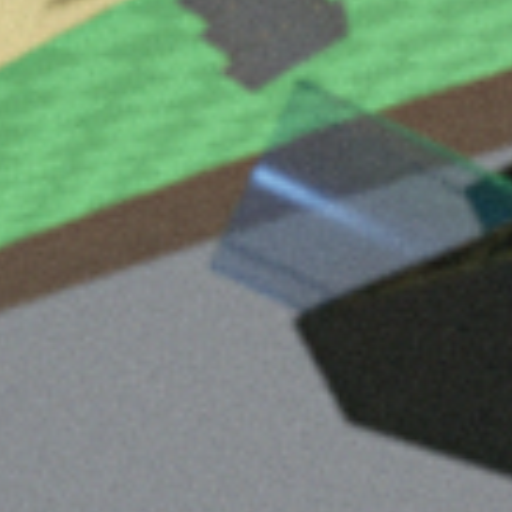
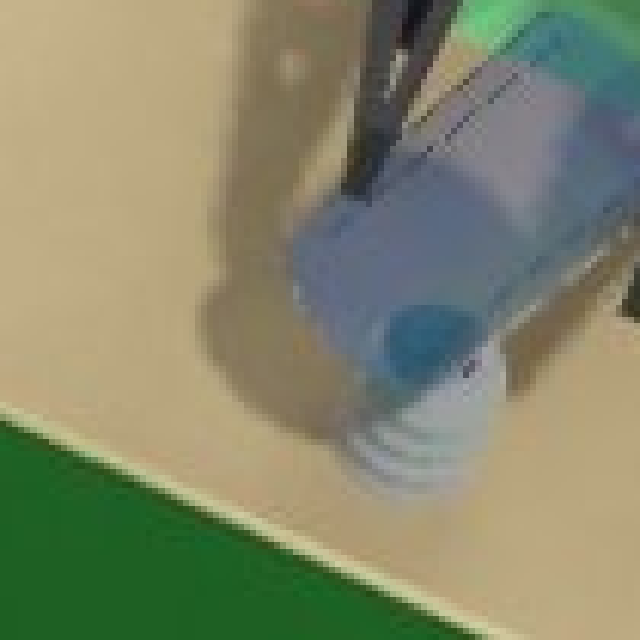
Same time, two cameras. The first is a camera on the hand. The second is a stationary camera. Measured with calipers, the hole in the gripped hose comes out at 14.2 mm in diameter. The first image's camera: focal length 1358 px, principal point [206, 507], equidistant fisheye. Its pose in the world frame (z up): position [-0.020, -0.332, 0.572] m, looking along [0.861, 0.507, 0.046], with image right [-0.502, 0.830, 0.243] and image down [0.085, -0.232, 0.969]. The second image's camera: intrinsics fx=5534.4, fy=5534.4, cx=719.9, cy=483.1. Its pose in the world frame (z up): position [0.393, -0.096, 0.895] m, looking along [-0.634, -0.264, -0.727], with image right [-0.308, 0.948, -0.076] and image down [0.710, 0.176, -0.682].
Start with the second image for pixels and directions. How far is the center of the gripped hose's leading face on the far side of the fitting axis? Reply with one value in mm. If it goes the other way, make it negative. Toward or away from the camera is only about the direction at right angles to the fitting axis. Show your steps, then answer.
The second image: leading end at [362, 311], fitting at [443, 350]
The first image: leading end at [253, 171], fitting at [301, 65]
Let g be the gap along the axis, d the offset away from the second image's camera, and s the offset to the right in the second image
s ≈ -8.0 mm
In the second image it looks 0.5 mm out along the axis: 0.64 g + 0.77 d + 0.01 s = 0.5
In the first image it looks 6.0 mm out along the axis: 1.0 g = 6.0
Solving: g = 6.0 mm, d = -4.2 mm
Answer: -4.2
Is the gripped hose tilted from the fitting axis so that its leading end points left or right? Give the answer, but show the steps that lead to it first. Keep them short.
Leading end at [362, 311]
30 mm back along its center line: [599, 111]
If it were straight, that would be at [443, 101]
The difference has a component of 149.2 px right
At about 11.67 px/mm, that's 149.2 / 11.67 = 12.8 mm
Its rear end leans asin(12.8 / 30) = 25° that way, so its leading end points left
Answer: Left
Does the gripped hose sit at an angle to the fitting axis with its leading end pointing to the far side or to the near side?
Near side
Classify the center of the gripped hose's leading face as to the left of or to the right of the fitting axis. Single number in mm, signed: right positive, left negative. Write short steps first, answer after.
Leading end at [362, 311], fitting at [443, 350]
Gap along the axis ≈ 6.0 mm
Pushed straight on, it lands at [347, 350]
Its miss has a component of 89.1 px left
Scale that way ≈ 11.11 px/mm
Offset = 89.1 / 11.11 = 8.0 mm
Answer: -8.0
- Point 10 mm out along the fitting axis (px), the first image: [358, 157]
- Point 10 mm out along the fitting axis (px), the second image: [470, 284]
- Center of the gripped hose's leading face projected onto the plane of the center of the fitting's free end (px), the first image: [218, 116]
